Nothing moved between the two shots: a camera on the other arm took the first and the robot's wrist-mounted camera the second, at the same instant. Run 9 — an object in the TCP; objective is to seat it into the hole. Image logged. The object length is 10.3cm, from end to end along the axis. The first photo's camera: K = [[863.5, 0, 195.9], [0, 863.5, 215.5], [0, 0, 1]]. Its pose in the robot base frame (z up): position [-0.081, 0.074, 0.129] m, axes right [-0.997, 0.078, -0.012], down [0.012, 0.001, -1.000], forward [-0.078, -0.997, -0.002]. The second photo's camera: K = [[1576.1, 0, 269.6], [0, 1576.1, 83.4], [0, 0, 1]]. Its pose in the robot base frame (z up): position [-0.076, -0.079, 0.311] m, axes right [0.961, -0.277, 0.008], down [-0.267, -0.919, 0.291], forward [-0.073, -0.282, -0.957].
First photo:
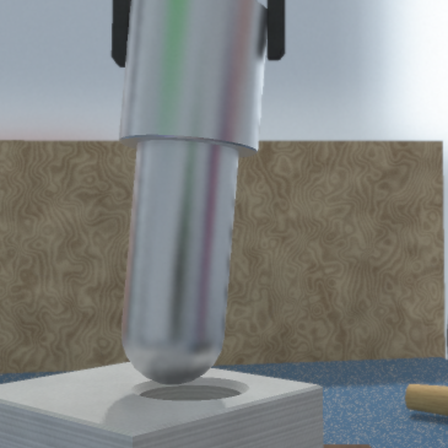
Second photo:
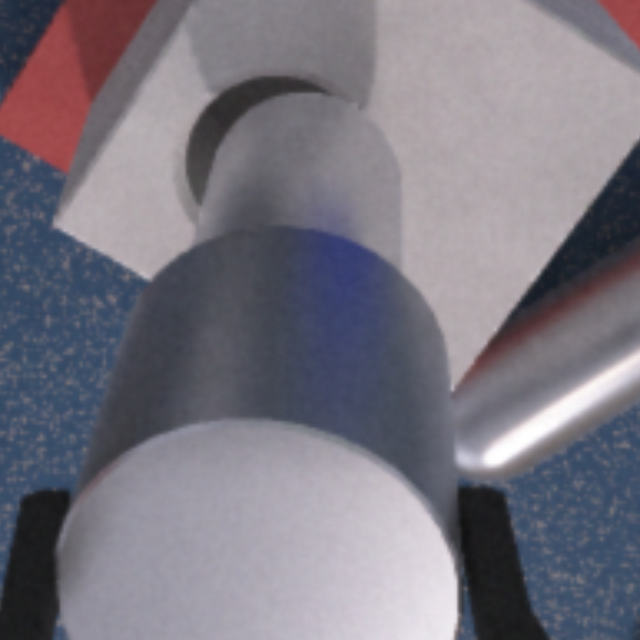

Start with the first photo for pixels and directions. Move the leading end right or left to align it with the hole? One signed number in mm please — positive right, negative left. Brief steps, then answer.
Leading end at (168, 383), hole at (190, 388)
Gap along the axis ≈ 1.8 mm
Pushed straight in, it lands at (168, 389)
Its miss has a component of 21.6 px left
Scale that way ≈ 3.69 px/mm
Offset = 21.6 / 3.69 = 5.9 mm
Answer: 5.9
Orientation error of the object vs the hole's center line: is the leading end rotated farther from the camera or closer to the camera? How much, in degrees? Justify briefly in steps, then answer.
If it were straight, the object would be seen about 79° from end-on
It's seen about 82° from end-on
Its back end leans 82 - 79 = 3° farther from the camera, so its leading end points closer to the camera
Answer: 3 degrees closer
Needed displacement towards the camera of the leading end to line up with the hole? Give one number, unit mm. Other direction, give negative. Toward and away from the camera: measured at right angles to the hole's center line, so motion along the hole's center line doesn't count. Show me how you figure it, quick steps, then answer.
The first photo: leading end at (168, 383), hole at (190, 388)
The second photo: leading end at (310, 150), hole at (275, 166)
Let g be the gap along the axis, d the offset away from the first photo's camera, and s the offset to the right in the first photo
s ≈ -5.9 mm
In the first photo it looks 1.3 mm out along the axis: 0.98 g + 0.2 d = 1.3
In the second photo it looks -2.3 mm out along the axis: 0.34 g + 0.92 d + 0.18 s = -2.3
Solving: g = 1.7 mm, d = -2.0 mm
Answer: -2.0
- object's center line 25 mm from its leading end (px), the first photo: (176, 290)
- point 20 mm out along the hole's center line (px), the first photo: (189, 314)
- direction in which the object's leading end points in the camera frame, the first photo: [-0.08, 1.00, -0.06]
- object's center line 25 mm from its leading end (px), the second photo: (301, 222)
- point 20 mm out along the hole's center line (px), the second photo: (277, 214)
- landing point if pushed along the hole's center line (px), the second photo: (309, 146)
